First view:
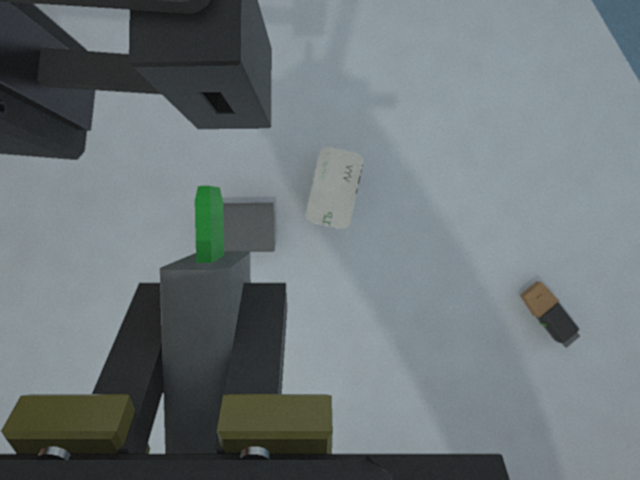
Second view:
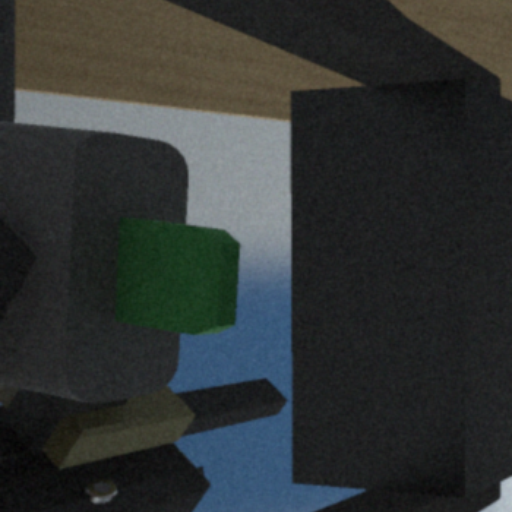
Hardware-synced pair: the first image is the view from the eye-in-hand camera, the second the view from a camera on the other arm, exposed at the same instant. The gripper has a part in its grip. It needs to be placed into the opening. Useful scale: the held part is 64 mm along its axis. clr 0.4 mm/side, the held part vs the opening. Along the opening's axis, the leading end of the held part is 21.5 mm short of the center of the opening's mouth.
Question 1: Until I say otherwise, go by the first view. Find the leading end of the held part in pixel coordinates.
(209, 186)
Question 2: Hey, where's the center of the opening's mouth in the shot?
(218, 103)
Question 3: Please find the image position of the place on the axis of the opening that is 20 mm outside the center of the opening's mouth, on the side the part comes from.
(217, 180)
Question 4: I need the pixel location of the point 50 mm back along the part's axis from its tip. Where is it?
(213, 376)
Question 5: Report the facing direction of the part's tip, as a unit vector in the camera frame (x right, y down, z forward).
[-0.01, -1.00, -0.07]
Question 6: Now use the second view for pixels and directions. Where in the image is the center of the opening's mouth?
(363, 288)
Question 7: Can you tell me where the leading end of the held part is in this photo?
(228, 284)
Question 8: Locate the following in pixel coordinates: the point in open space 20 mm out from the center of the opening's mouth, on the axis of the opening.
(250, 287)
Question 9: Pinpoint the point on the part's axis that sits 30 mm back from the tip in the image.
(76, 261)
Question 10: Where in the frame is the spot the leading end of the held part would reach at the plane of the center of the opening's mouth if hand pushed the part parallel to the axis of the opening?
(351, 285)
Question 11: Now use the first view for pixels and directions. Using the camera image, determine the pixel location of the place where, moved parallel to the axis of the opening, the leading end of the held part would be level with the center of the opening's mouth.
(210, 104)
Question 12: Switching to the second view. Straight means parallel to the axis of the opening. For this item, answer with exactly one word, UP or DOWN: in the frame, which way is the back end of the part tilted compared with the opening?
UP
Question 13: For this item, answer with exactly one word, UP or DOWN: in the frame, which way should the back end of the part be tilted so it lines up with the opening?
DOWN
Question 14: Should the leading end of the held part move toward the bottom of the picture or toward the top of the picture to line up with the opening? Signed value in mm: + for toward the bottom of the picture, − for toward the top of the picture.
0.4
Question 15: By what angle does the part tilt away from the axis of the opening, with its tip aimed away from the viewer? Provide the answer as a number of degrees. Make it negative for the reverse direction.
0
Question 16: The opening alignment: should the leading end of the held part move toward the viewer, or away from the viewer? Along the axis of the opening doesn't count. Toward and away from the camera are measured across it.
away
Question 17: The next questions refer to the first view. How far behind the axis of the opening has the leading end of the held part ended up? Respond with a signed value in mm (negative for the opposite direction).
0.9
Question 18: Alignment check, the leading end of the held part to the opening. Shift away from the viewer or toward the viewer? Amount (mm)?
toward, 0.9 mm
